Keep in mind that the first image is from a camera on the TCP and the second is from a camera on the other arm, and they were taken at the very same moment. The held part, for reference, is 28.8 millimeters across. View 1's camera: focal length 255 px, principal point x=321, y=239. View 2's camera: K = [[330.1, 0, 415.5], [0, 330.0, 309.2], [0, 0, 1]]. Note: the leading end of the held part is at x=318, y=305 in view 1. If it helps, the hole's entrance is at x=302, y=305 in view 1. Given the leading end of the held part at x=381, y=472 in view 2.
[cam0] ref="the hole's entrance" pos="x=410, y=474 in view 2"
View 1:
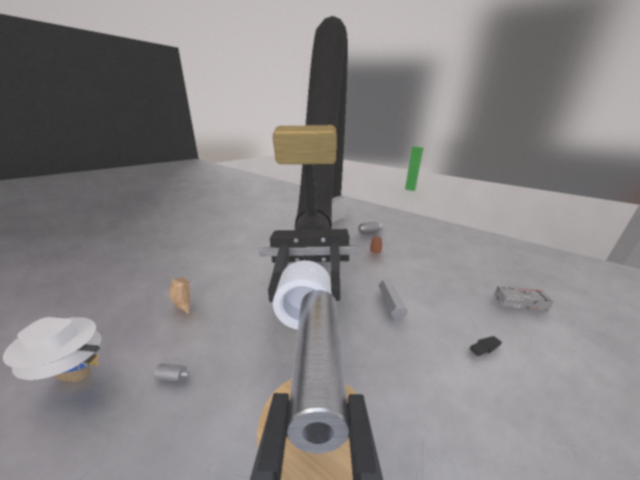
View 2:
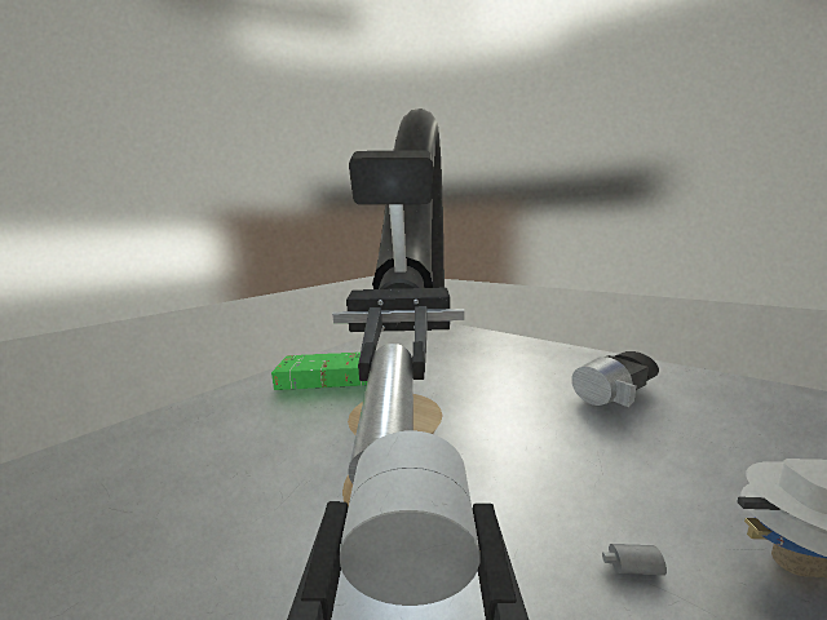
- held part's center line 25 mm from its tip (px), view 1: x=318, y=325
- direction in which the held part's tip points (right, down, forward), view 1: [-0.01, -0.34, 0.94]
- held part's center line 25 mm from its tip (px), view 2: x=385, y=432
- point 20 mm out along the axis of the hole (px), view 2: x=411, y=441
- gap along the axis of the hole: 0 mm
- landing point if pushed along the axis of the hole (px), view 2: x=381, y=473
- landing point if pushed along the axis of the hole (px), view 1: x=318, y=305

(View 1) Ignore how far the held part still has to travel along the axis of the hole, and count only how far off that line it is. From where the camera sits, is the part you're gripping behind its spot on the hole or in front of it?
In front

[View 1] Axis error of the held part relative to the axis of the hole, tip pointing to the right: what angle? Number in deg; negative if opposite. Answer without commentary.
-1

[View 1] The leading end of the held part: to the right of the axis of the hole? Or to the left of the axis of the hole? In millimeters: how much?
13 mm right

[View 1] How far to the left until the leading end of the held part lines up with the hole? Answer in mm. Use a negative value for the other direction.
13

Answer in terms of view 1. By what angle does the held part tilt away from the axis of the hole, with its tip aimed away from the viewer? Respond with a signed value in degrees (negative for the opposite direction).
0
